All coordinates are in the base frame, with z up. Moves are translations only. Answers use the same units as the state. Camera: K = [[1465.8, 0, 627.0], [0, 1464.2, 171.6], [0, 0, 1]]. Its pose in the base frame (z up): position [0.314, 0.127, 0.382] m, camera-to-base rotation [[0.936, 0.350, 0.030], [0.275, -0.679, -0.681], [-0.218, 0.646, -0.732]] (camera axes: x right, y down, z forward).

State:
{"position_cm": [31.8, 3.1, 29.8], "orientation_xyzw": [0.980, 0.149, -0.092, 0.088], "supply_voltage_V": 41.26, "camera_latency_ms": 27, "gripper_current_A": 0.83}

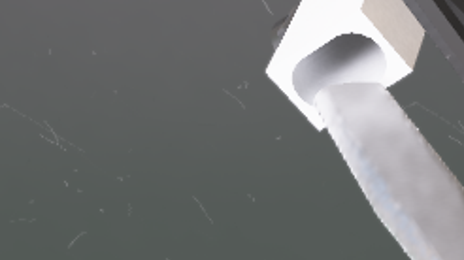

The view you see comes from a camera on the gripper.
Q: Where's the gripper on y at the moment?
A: 3.1
